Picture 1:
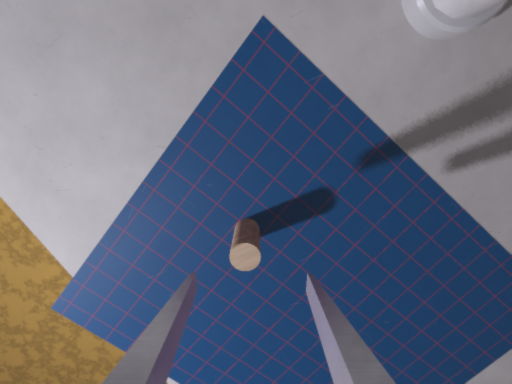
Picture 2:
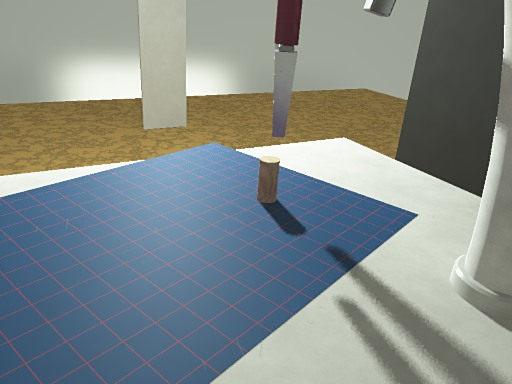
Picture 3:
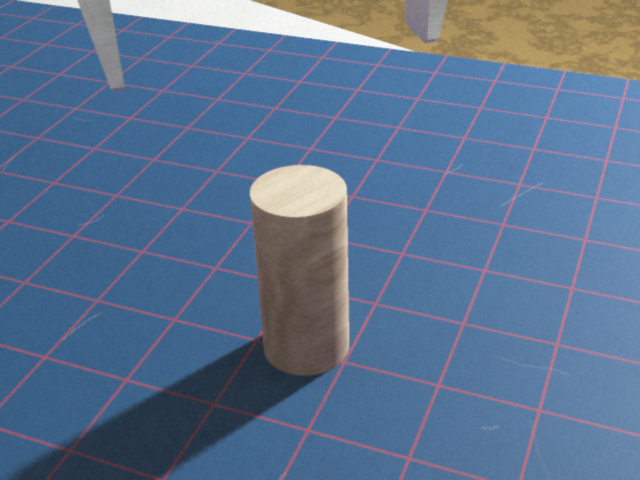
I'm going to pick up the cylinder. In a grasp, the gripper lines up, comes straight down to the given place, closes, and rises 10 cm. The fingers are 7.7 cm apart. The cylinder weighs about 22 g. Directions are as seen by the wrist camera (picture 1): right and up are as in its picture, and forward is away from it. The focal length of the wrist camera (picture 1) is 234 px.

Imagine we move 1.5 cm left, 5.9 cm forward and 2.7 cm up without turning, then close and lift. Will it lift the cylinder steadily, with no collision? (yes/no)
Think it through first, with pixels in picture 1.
Open fingertips: [196, 229] and [277, 230]
Their height above the table: 4.2 cm
Way in: clear.
The fingers overlap it by 1.8 cm from their tips.
They only catch its edge, so the first finger pushes it aside.
Answer: no
